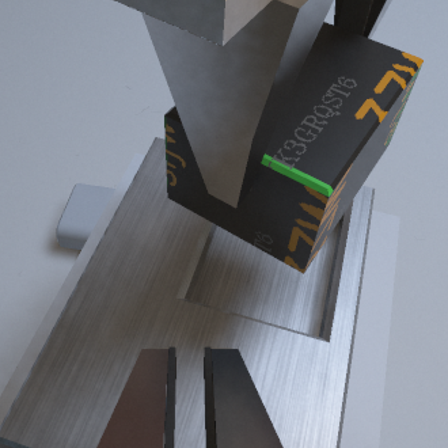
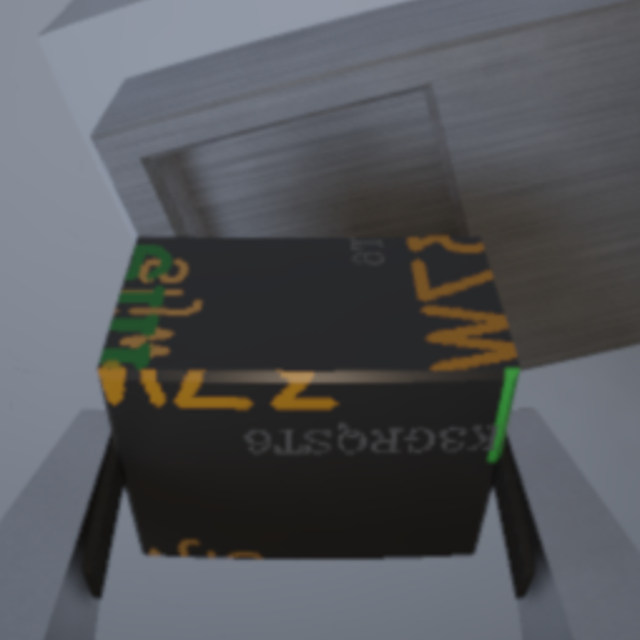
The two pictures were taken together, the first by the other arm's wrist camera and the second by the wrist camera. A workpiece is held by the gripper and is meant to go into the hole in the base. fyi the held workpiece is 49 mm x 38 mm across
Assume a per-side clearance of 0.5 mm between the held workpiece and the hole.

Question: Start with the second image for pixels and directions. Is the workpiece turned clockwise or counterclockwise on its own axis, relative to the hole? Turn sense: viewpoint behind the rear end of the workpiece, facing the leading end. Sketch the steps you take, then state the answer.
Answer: Across its leading end, its midline runs from (157, 334) to (459, 334)
Matched to the hole, that would run from (169, 366) to (457, 299)
So it's rolled about 17° clockwise
Final answer: Clockwise

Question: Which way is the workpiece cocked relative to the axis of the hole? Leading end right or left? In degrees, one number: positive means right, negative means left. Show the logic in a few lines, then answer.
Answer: Leading end at (308, 335)
20 mm back along its center line: (308, 429)
If it were straight, that would be at (300, 431)
The difference has a component of 7.9 px right
At about 7.33 px/mm, that's 7.9 / 7.33 = 1.1 mm
Its rear end leans asin(1.1 / 20) = 3° that way, so its leading end points left
Final answer: -3

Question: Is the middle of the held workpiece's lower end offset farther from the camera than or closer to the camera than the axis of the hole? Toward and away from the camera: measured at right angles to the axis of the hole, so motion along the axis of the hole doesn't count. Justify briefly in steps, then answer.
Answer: The second image: leading end at (308, 335), hole at (315, 220)
The first image: leading end at (282, 172), hole at (271, 244)
Let g be the gap along the axis, d the offset away from the second image's camera, and s the offset to the right in the second image
s ≈ 0.5 mm
In the second image it looks 18.0 mm out along the axis: 0.55 g + 0.83 d = 18.0
In the first image it looks -1.3 mm across the axis (right is positive): -0.92 d - 0.4 s = -1.3
Solving: g = 30.9 mm, d = 1.2 mm
Final answer: Farther
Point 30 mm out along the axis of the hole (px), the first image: (287, 175)
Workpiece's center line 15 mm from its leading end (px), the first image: (290, 131)
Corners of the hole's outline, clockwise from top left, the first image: (230, 173), (347, 201), (323, 334), (184, 294)
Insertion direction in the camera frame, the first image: [-0.02, 0.66, 0.75]
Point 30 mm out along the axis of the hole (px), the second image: (306, 326)
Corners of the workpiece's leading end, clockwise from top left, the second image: (144, 238), (472, 238), (447, 414), (170, 414)
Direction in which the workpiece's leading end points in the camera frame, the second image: [0.00, -0.52, 0.85]
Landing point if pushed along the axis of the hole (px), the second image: (317, 226)
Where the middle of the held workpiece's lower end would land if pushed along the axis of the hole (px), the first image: (267, 243)
